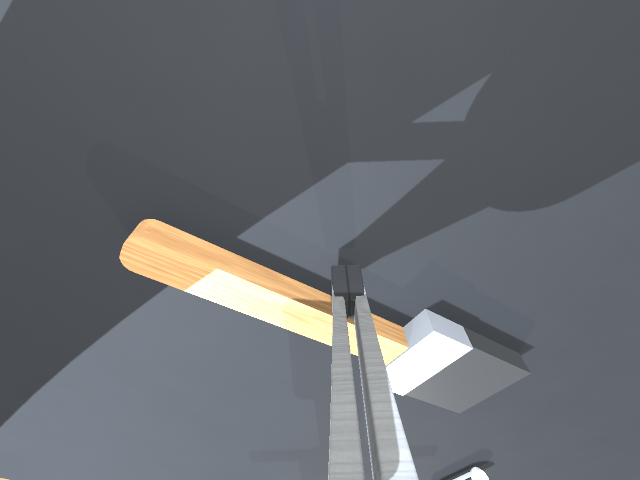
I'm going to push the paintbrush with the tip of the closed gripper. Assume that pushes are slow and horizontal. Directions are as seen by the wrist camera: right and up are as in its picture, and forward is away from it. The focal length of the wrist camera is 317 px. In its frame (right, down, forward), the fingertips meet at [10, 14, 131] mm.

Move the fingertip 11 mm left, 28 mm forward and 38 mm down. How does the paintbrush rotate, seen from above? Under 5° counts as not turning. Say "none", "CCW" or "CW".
CCW

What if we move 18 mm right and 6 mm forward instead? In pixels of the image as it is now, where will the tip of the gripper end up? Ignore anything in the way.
[385, 272]
